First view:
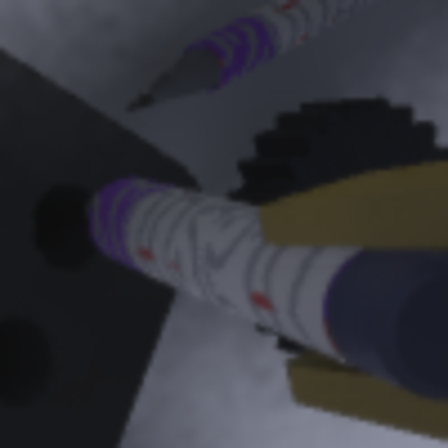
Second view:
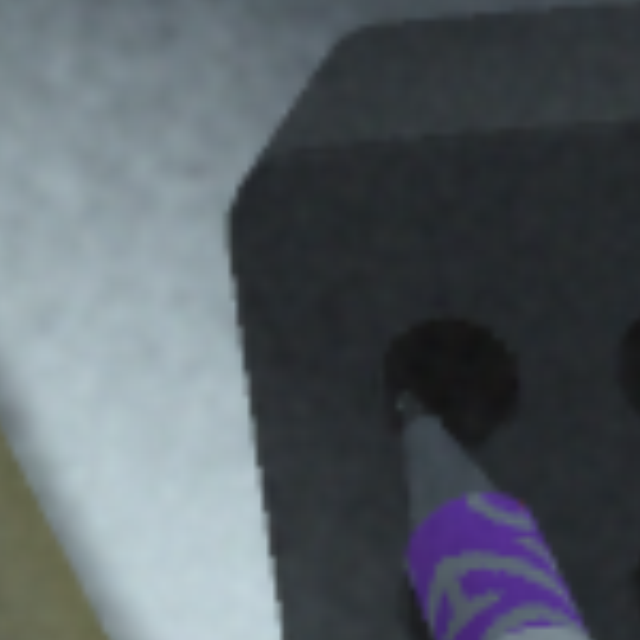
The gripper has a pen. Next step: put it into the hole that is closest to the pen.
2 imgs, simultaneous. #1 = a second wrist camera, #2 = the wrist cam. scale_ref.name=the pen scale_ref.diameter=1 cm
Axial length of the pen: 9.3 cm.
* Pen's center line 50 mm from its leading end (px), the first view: (226, 253)
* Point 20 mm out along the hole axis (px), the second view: (430, 468)

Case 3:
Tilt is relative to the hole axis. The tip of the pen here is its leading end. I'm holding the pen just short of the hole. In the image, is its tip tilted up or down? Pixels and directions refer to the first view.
Up

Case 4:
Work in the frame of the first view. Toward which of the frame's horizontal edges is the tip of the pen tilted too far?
Toward the top edge
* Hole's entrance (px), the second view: (446, 386)
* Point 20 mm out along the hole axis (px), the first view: (183, 227)
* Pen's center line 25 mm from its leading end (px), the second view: (491, 592)
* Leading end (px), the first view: (86, 204)
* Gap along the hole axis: 1.5 mm
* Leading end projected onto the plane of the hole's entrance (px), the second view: (408, 390)

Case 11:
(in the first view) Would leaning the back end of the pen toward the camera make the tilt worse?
Yes

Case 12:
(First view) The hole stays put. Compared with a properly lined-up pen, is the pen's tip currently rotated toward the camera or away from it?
The tip is rotated 25° away from the camera.
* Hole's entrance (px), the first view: (70, 226)
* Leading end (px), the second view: (406, 396)
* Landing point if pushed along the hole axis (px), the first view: (78, 204)
